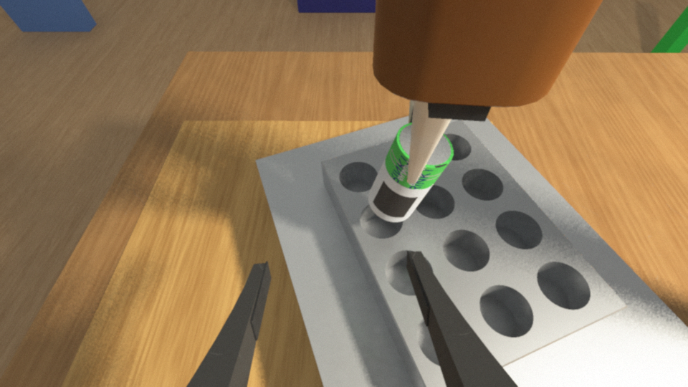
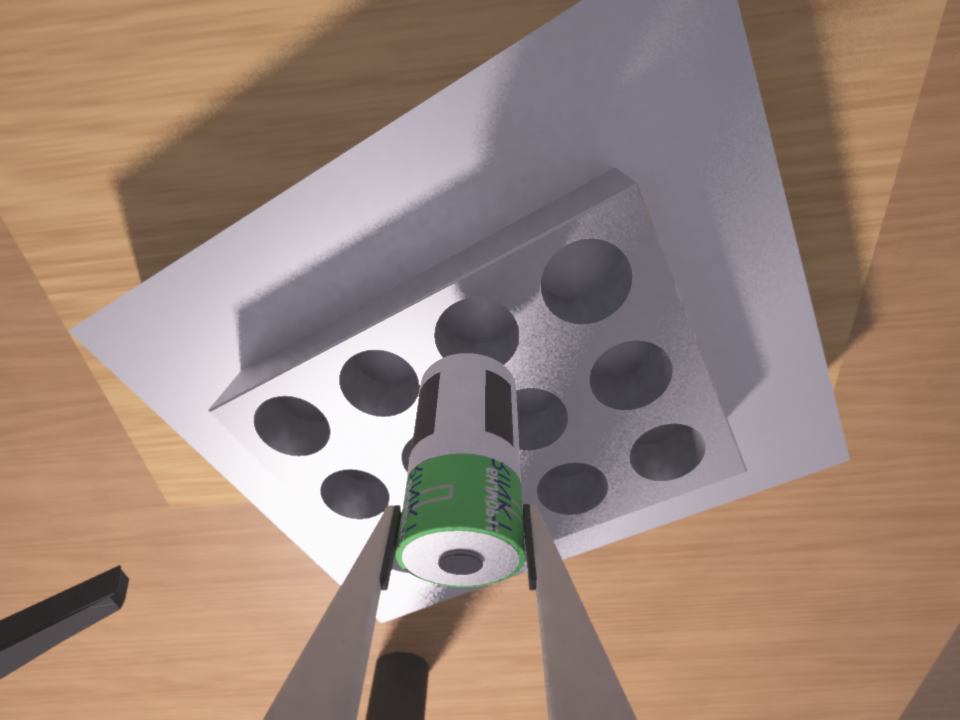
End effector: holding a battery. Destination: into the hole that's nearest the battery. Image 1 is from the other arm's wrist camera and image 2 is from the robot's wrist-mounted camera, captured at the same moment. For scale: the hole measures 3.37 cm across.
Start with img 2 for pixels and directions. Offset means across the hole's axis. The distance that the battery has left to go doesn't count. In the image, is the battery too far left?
Yes
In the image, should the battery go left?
No
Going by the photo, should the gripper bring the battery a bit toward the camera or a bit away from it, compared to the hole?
A bit toward the camera, 4.7 mm.
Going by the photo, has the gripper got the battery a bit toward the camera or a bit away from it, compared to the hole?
A bit away from the camera, 4.7 mm.
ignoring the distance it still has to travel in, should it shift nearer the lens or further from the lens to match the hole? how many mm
nearer the lens, 4.7 mm
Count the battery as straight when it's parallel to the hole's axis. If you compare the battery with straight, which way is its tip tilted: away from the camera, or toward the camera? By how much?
Toward the camera, 13 degrees
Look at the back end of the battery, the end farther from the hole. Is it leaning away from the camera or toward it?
Away
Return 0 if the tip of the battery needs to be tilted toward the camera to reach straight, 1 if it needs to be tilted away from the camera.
1
